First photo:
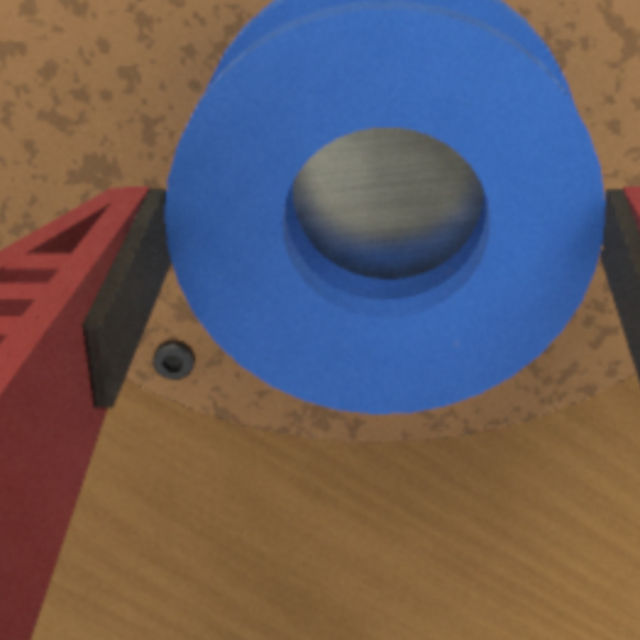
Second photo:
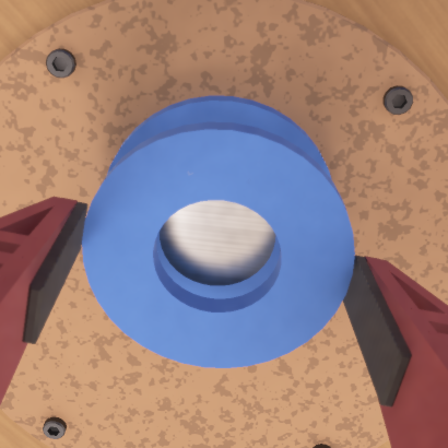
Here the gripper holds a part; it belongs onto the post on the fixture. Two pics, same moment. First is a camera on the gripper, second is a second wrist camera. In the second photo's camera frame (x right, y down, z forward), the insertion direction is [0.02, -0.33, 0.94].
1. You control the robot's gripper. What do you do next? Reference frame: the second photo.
It's lined up and straight, so push it straight on.
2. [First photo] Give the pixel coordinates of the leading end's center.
(386, 209)
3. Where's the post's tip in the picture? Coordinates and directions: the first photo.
(388, 194)
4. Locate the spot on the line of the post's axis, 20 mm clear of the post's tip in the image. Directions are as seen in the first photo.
(387, 271)
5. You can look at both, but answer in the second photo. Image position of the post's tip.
(217, 235)
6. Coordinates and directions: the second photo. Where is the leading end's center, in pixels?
(218, 246)
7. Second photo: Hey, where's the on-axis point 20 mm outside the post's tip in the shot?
(214, 289)
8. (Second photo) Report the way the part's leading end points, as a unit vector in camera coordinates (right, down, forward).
[0.05, -0.35, 0.93]
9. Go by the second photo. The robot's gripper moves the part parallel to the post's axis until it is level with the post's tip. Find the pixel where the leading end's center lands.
(218, 235)
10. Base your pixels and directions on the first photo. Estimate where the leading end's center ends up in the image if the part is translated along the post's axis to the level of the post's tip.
(386, 194)
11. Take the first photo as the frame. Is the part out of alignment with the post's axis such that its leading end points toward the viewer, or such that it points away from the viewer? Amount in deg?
Away, 2 degrees
